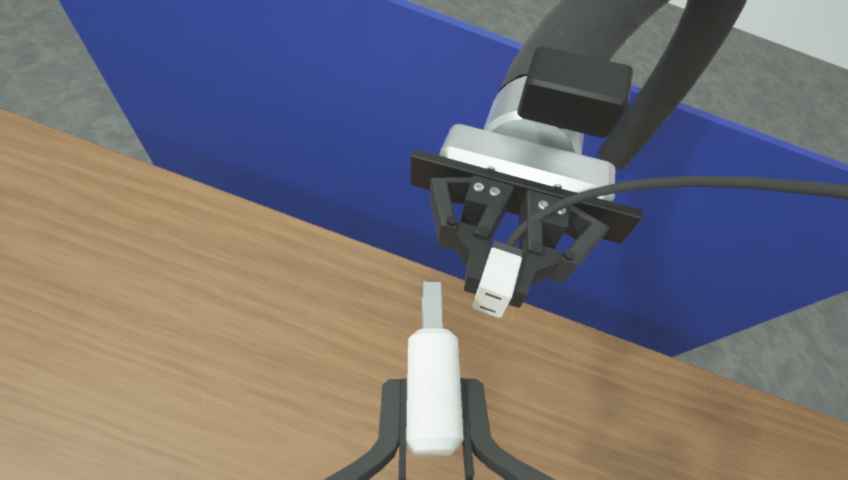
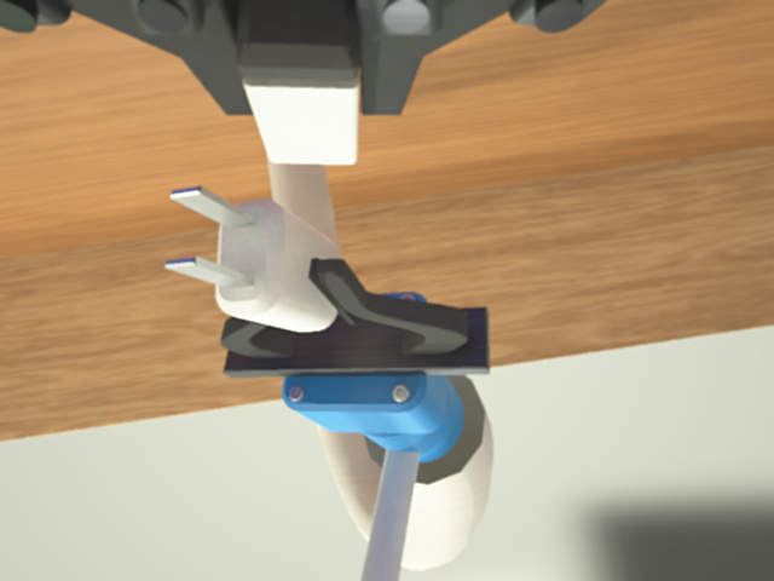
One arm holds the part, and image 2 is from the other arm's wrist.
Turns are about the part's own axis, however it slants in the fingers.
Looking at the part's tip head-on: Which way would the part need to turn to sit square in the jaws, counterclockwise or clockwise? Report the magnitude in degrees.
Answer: 0°
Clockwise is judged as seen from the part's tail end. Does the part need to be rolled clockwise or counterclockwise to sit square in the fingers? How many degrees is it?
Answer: 0°
